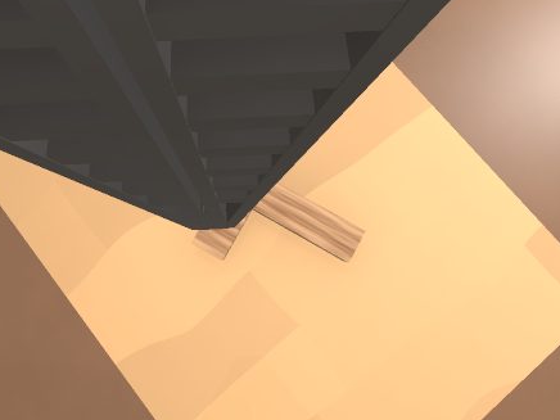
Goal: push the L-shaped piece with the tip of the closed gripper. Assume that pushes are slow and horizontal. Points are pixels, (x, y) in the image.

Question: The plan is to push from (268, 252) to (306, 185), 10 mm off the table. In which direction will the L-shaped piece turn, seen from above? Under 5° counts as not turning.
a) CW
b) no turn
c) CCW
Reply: c
